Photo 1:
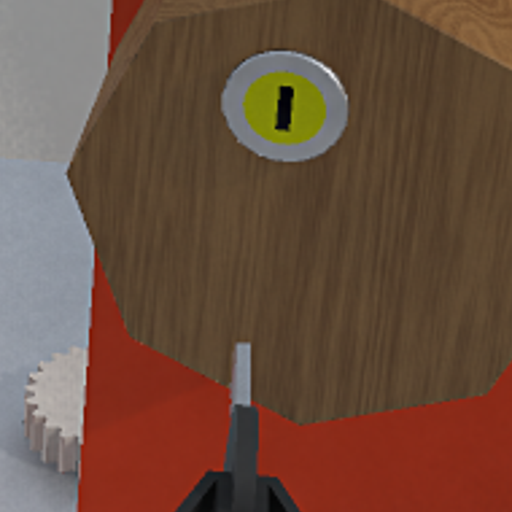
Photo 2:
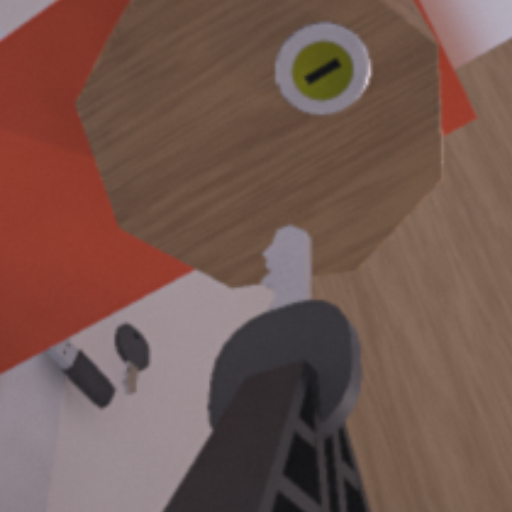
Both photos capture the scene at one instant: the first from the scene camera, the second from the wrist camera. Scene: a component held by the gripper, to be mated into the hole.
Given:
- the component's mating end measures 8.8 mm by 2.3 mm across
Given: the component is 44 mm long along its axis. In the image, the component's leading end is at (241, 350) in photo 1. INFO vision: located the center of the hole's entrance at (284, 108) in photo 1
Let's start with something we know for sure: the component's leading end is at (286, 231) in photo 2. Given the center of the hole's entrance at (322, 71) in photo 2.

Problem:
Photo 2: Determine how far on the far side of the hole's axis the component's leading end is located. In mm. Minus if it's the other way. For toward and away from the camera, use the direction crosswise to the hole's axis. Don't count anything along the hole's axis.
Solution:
7.5
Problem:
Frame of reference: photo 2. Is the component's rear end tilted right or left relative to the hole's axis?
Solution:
Left
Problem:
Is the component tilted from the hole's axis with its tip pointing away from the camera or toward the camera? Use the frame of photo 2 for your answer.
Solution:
Toward
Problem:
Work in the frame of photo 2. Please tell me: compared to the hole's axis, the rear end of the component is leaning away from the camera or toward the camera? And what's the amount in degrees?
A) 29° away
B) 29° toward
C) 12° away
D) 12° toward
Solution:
C
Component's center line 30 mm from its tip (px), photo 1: (237, 486)
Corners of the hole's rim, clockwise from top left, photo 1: (279, 85), (294, 87), (289, 131), (275, 129)
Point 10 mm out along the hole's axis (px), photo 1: (276, 136)
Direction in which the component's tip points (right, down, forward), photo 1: [0.02, -0.65, 0.76]
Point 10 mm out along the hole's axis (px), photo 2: (325, 87)
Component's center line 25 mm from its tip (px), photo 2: (283, 342)
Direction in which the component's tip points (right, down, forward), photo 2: [0.01, -0.74, 0.67]
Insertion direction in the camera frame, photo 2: [-0.03, -0.59, 0.81]
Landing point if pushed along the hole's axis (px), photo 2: (280, 106)
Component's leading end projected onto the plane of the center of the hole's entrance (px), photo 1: (289, 173)
